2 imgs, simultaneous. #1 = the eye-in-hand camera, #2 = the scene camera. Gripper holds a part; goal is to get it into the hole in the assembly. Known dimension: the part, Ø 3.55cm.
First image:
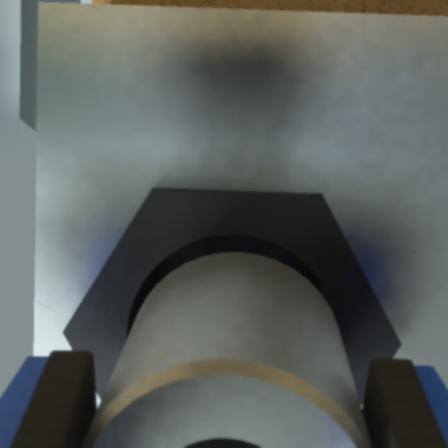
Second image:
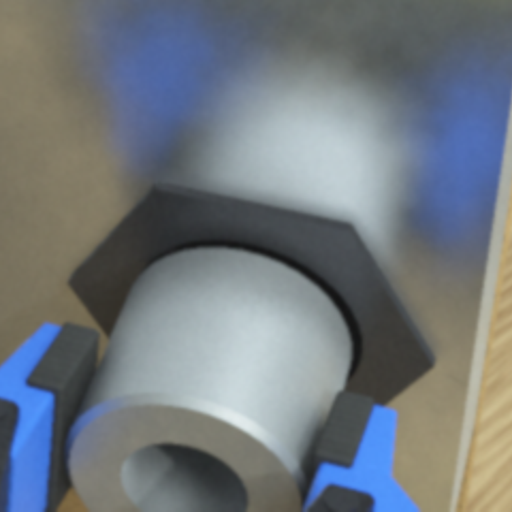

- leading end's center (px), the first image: [235, 353]
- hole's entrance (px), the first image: [232, 338]
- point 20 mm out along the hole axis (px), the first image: [230, 419]
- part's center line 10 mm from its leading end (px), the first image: [233, 395]
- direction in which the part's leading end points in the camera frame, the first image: [0.04, -0.11, 0.99]
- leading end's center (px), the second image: [237, 334]
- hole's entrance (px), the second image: [247, 324]
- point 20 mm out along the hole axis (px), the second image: [207, 431]
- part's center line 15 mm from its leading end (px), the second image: [211, 411]
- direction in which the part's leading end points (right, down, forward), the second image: [0.17, -0.51, 0.84]
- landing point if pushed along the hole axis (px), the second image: [243, 319]
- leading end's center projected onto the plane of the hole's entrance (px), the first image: [235, 343]
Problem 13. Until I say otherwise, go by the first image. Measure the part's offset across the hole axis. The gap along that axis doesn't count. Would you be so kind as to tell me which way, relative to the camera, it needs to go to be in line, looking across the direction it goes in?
Toward the camera
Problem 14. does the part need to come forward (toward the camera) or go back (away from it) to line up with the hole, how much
forward, 1 mm
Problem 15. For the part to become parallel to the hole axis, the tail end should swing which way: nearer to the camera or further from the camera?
nearer
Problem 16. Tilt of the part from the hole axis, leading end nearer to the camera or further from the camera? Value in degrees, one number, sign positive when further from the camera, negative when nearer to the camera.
-3
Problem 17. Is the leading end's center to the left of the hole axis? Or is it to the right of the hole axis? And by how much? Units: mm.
1 mm right
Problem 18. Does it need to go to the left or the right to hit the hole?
left
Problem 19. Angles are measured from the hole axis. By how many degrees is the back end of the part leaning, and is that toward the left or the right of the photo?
2°, toward the left.
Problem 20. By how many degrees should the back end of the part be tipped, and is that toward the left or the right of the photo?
2°, toward the right.
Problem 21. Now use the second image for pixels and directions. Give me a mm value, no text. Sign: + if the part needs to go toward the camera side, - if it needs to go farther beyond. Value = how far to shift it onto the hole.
-1
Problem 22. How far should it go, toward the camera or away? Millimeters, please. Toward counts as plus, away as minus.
-1 mm
